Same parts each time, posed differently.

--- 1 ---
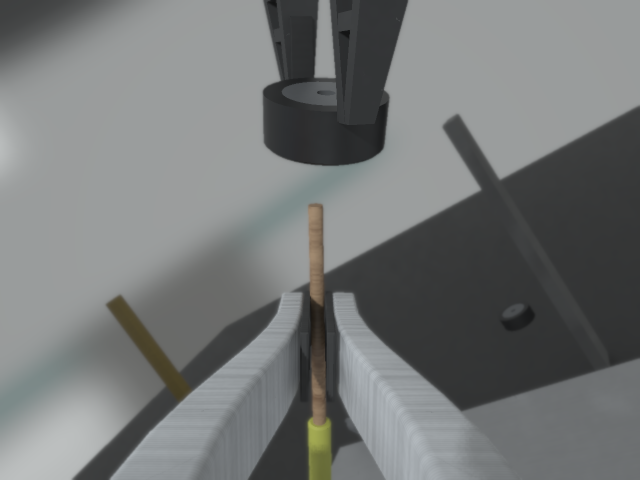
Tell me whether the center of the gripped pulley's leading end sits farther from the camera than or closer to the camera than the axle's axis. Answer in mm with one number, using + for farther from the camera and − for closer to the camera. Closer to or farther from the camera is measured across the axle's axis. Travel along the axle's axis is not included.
-1.5

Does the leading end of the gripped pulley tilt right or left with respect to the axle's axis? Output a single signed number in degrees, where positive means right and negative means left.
-3

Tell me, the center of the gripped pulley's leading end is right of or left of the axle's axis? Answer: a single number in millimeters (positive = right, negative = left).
2.2

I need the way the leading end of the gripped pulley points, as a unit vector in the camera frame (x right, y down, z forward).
[-0.04, 0.86, 0.51]

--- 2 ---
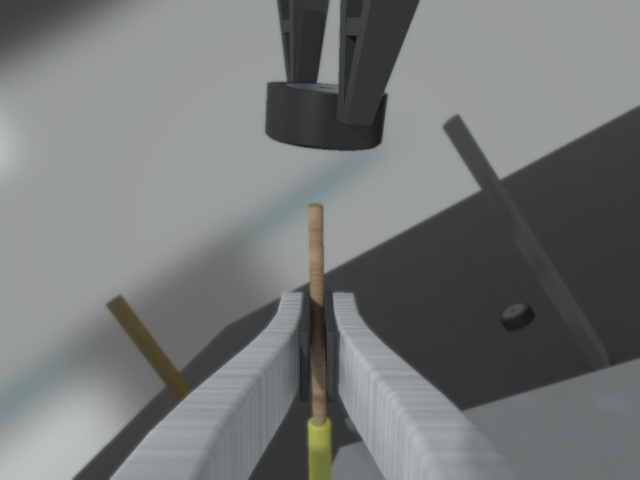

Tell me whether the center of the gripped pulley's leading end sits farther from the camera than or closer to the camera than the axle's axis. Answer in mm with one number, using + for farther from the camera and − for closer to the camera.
2.6

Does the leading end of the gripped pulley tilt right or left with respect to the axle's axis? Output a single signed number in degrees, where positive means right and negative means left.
-6

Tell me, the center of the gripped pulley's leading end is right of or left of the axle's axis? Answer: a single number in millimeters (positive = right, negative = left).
2.1

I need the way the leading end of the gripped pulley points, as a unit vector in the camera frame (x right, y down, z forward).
[-0.08, 0.93, 0.35]
